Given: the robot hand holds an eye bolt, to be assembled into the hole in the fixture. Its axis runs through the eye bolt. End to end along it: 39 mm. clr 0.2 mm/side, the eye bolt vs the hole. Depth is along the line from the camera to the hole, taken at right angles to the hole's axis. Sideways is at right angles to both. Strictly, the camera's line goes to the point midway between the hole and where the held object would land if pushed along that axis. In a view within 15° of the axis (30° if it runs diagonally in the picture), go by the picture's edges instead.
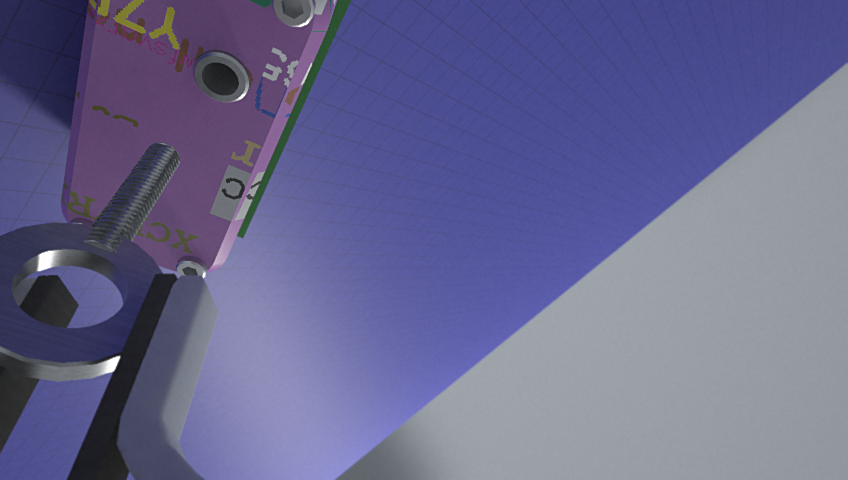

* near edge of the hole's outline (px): (228, 66)
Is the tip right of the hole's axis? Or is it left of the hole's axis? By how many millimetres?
left, 1 mm
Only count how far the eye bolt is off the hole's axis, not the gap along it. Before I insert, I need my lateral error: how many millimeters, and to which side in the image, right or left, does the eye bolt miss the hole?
1 mm, left
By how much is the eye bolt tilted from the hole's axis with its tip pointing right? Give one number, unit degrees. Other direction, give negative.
2
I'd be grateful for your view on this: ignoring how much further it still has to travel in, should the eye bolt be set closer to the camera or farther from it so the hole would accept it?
closer
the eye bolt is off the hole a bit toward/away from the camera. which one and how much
away, 12 mm
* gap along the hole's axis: 8 mm
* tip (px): (164, 155)
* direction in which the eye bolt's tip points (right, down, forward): [0.01, -0.65, 0.76]
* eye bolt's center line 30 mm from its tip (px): (67, 299)
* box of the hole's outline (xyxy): [201, 62, 238, 95]
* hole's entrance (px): (220, 79)
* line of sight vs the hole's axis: 34 degrees
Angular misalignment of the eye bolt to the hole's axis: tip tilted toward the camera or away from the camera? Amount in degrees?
away, 3 degrees
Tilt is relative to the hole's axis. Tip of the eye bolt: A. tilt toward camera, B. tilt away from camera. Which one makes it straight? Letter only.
A
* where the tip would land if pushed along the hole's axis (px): (180, 127)
